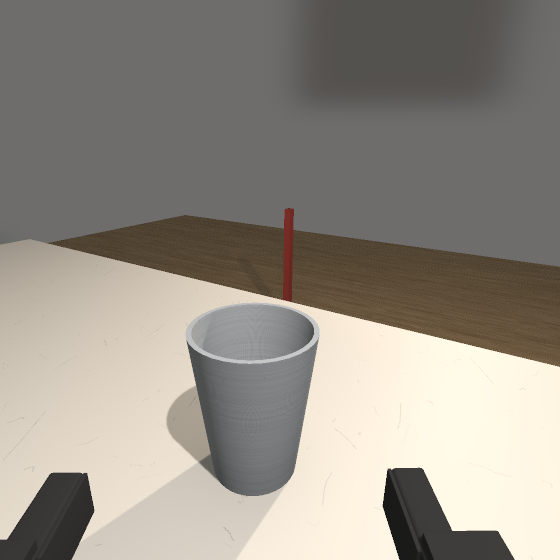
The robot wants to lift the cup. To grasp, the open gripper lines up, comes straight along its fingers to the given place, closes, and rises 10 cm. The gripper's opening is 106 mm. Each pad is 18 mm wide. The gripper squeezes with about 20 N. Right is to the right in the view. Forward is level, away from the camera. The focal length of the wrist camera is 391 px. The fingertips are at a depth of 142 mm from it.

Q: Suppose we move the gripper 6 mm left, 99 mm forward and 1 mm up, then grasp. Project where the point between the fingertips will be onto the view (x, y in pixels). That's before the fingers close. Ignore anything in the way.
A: [245, 349]

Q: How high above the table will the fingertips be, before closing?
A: 107 mm

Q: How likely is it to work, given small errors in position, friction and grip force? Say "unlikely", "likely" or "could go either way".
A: could go either way
